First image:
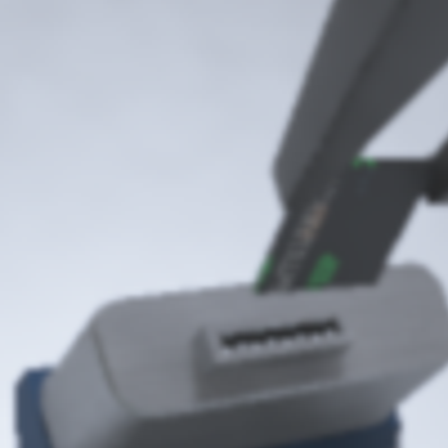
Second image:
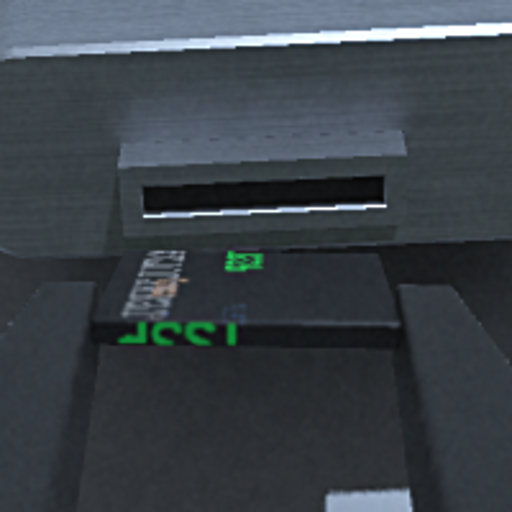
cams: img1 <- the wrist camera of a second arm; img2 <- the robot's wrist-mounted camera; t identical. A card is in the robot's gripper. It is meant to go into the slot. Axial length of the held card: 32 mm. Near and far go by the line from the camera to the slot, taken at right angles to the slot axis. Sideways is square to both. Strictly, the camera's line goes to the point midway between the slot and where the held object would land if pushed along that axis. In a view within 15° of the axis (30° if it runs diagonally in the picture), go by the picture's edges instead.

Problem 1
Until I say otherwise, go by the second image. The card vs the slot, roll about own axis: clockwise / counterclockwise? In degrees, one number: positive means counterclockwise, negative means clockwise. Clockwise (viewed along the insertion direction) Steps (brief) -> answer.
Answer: Across its leading end, its midline runs from (124, 261) to (378, 264)
Matched to the slot, that would run from (125, 268) to (378, 257)
So it's rolled about 3° clockwise
=> -3
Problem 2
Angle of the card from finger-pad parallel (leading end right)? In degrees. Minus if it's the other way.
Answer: 1
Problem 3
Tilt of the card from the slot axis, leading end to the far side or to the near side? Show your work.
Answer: If it were straight, the card would be seen about 25° from end-on
It's seen about 10° from end-on
Its back end leans 25 - 10 = 15° to the near side, so its leading end points to the far side
=> Far side
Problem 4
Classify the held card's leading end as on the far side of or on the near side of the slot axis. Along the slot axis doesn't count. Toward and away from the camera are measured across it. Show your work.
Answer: The second image: leading end at (251, 262), slot at (263, 196)
The first image: leading end at (314, 286), slot at (282, 333)
Let g be the gap along the axis, d the offset away from the second image's camera, and s the offset to the right in the second image
s ≈ -1.2 mm
In the second image it looks 6.3 mm out along the axis: 0.39 g + 0.92 d + 0.01 s = 6.3
In the first image it looks 10.0 mm out along the axis: 0.56 g - 0.48 d + 0.68 s = 10.0
Solving: g = 18.5 mm, d = -1.0 mm
=> Near side
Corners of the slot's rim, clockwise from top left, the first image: (218, 334), (336, 317), (342, 332), (224, 350)
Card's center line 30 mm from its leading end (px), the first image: (371, 168)
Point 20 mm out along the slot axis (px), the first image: (326, 287)
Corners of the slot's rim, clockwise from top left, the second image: (141, 187), (384, 176), (384, 205), (144, 215)
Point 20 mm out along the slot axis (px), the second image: (264, 279)
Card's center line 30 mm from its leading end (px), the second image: (245, 328)
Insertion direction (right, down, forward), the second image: [0.02, -0.47, 0.88]
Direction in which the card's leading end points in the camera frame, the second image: [0.04, -0.22, 0.97]
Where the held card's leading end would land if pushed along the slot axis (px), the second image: (251, 187)
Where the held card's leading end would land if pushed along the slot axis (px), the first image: (274, 329)
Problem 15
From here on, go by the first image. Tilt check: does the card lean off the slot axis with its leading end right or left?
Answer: Right
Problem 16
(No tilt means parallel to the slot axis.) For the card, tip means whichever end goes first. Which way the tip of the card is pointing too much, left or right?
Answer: It points too much to the right.
